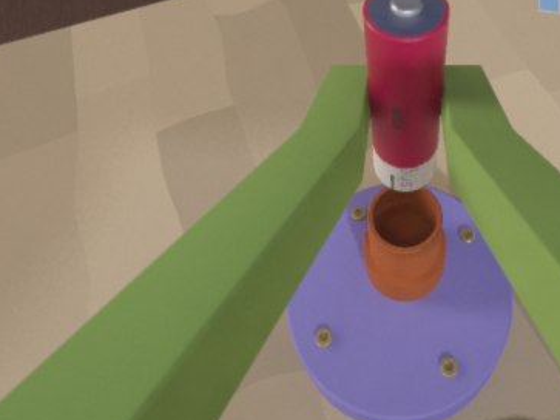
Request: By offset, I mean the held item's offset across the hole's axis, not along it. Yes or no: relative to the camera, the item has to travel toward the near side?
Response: Yes
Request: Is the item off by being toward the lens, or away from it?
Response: Away from the lens, 1 mm.
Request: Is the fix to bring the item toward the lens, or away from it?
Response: Toward the lens, 1 mm.
